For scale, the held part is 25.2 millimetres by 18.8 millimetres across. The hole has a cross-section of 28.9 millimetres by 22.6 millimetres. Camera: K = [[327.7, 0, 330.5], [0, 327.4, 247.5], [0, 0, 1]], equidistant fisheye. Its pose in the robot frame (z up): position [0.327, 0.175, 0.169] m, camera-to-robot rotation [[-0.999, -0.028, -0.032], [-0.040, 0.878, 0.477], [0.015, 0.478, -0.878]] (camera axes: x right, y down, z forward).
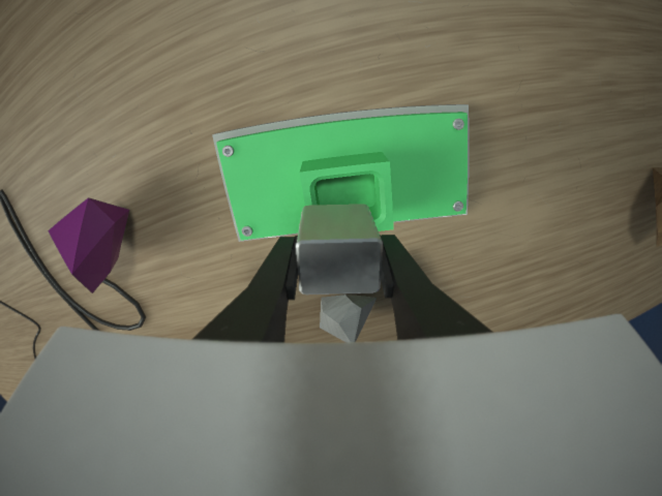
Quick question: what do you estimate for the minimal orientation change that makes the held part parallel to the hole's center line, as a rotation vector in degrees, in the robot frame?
[-2, 0, 0]
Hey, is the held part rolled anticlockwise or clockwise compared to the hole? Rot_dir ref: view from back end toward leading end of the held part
clockwise
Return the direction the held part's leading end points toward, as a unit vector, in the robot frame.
[0.01, 0.04, -1.00]
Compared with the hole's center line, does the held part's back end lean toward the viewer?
yes
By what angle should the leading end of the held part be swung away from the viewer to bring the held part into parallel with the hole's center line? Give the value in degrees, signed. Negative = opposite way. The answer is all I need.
-2
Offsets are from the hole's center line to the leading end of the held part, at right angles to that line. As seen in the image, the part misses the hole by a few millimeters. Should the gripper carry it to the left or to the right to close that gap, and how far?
To the right, 6.6 mm
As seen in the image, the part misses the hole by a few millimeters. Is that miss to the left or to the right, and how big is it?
To the left, 6.6 mm
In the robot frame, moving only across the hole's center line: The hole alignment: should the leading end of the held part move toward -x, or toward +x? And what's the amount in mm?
-x, 6.4 mm
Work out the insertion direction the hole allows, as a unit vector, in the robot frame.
[0.00, 0.00, -1.00]
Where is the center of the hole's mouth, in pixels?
(348, 201)
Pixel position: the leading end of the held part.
(335, 227)
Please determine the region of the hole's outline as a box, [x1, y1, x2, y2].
[313, 174, 382, 228]
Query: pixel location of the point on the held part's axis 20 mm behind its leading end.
(338, 250)
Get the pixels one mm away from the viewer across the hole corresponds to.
2.1
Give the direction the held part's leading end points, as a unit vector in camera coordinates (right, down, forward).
[-0.02, -0.44, 0.90]
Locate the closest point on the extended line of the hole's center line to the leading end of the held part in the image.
(352, 223)
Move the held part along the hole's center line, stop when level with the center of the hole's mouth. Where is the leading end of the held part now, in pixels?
(334, 205)
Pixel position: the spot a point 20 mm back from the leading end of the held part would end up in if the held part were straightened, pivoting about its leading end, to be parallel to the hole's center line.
(337, 252)
